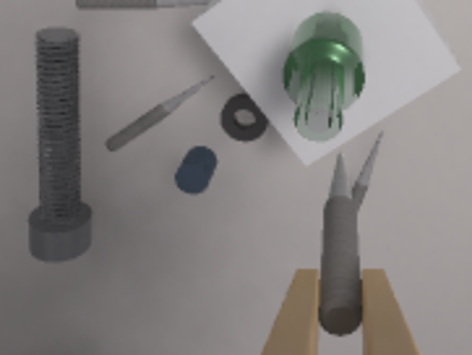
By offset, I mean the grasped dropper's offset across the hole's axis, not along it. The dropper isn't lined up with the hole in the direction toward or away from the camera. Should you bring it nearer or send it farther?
Nearer
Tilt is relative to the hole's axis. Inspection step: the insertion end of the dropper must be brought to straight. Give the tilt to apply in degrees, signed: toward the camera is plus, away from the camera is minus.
5°
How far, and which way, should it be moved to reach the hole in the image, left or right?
7.0 mm left
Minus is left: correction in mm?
-7.0 mm
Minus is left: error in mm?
7.0 mm
